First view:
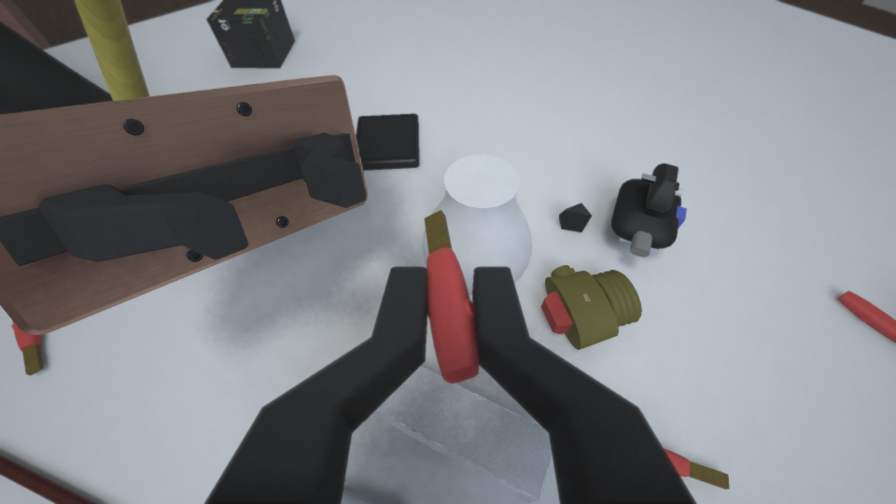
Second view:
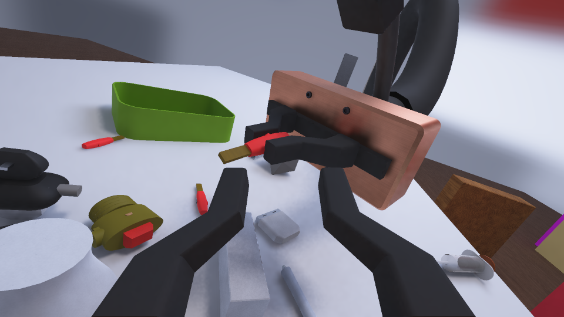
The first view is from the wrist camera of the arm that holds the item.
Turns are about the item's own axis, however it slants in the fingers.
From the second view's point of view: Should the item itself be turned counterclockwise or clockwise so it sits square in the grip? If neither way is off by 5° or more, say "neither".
counterclockwise
